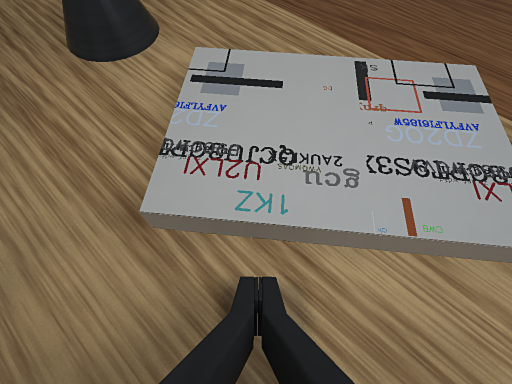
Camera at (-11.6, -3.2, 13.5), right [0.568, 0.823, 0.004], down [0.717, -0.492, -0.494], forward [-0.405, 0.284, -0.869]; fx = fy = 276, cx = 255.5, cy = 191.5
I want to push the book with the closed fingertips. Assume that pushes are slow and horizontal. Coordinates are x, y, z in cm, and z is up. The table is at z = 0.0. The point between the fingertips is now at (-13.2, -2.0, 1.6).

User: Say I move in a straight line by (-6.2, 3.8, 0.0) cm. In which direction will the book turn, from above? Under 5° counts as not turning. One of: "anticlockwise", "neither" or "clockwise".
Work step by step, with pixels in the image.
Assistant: The push goes from (257, 293) to (250, 153).
In the image, it goes mostly up.
The center of mass is at (331, 137). Projected to the push's height, it's at (334, 131).
The push's line passes left of the center of mass.
Pushing up, left of the center of mass, turns it clockwise.
Answer: clockwise

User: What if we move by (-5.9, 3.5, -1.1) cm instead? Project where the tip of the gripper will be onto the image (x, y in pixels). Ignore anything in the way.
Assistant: (249, 169)

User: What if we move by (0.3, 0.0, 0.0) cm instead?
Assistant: (261, 298)

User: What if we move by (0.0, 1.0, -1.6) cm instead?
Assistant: (275, 286)

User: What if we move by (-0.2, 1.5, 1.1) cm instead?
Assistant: (286, 261)
